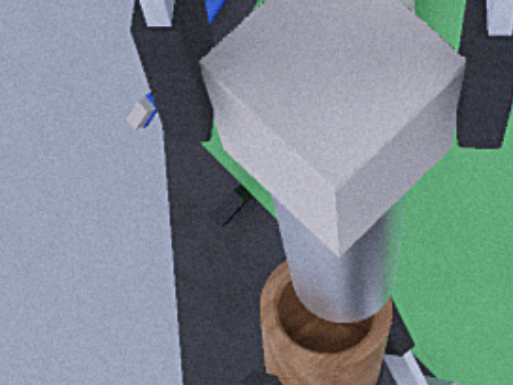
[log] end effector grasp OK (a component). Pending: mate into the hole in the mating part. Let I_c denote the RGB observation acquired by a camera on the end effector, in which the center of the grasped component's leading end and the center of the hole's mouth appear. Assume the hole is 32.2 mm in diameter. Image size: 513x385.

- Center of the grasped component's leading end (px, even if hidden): (344, 274)
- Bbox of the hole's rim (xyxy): [277, 264, 375, 351]
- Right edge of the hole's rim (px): (375, 311)
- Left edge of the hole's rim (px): (277, 302)
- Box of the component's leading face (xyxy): [299, 232, 389, 318]
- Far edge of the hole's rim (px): (330, 264)
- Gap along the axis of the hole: 20.2 mm
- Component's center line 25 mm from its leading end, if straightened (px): (349, 225)
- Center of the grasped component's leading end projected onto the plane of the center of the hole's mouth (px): (340, 307)

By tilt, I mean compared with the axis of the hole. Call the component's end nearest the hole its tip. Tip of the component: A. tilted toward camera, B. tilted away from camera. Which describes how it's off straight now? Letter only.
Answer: B

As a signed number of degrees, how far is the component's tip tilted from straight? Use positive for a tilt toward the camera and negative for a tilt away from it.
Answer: -11°

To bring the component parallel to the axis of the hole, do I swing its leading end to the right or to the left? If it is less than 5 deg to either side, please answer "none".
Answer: none

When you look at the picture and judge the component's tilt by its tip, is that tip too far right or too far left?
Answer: The tip is too far right.
